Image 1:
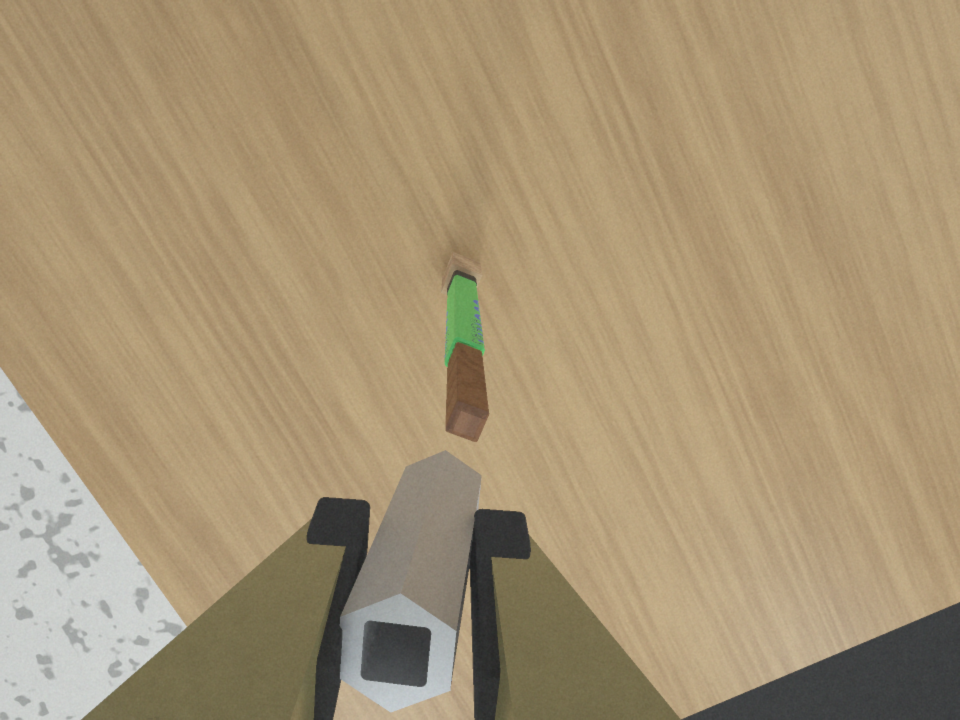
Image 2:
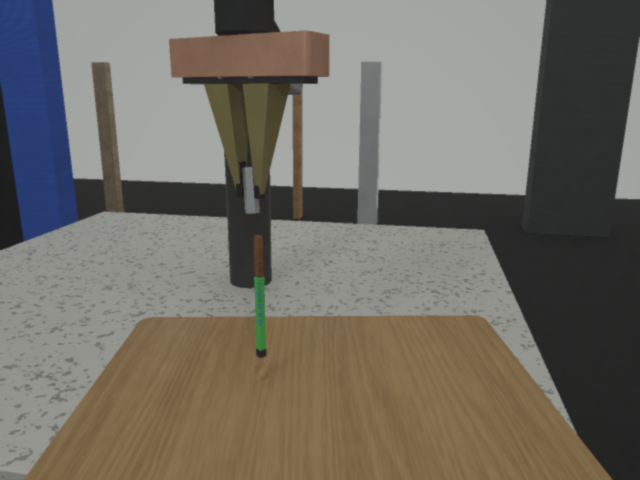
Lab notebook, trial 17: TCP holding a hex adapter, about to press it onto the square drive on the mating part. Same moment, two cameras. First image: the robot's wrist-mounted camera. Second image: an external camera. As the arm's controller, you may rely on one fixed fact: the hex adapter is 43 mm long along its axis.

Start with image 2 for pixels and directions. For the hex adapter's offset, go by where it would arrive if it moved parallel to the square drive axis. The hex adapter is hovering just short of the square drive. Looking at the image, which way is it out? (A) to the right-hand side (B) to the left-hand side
B
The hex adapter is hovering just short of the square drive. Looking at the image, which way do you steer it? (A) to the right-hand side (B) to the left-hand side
A
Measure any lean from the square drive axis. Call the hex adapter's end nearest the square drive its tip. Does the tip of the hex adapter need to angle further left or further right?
Further left
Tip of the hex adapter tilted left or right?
Right
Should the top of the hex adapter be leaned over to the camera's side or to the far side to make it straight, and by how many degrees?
To the camera's side, 6 degrees.
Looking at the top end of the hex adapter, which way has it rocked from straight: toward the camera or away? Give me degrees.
Away from the camera, 6°
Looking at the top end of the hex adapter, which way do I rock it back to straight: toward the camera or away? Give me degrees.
Toward the camera, 6°
